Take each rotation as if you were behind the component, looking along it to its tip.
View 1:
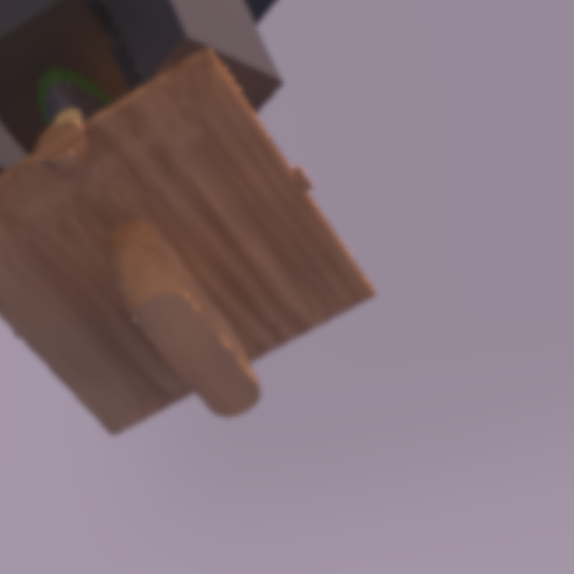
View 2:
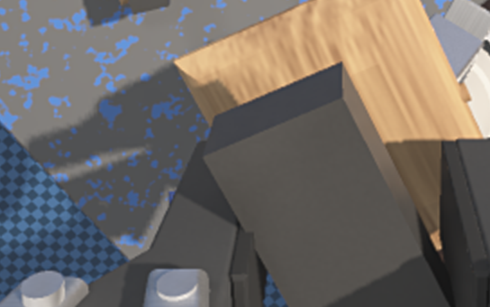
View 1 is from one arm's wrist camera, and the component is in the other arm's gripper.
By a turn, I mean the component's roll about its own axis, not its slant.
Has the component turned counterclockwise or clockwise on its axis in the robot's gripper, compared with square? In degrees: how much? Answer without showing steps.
24 degrees counterclockwise
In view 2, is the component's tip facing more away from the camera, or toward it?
Away
